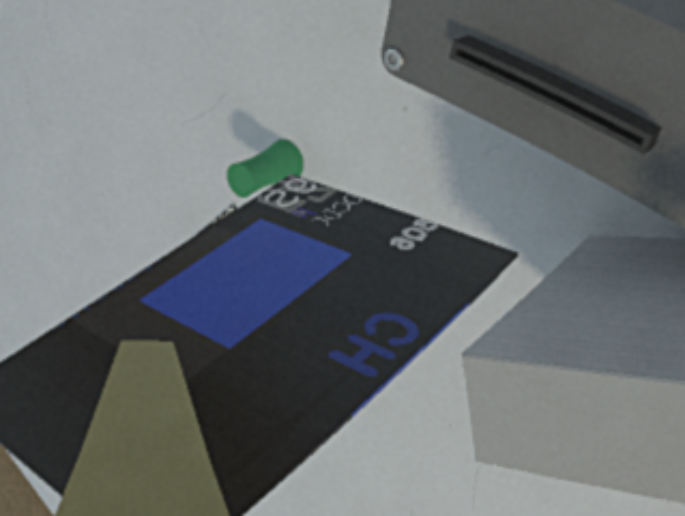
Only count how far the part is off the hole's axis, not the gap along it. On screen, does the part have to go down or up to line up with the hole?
Up

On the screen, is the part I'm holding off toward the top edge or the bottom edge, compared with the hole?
bottom

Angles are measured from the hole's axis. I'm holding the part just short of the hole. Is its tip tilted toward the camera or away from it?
Toward the camera.

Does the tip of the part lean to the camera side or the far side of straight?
It leans to the camera side, by 6°.

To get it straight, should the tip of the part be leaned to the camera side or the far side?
Lean it 6° to the far side.

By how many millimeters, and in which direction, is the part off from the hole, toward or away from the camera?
6 mm away from the camera

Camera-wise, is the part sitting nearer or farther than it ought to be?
farther

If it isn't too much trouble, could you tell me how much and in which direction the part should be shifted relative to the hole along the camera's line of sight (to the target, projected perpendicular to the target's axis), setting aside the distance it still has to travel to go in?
6 mm toward the camera

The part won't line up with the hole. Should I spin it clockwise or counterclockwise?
Spin it 12° clockwise.

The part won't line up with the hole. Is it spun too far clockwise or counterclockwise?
It's spun 12° too far counterclockwise.

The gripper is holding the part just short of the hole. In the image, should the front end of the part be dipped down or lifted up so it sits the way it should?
down

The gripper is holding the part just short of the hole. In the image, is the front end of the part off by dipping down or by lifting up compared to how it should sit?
up
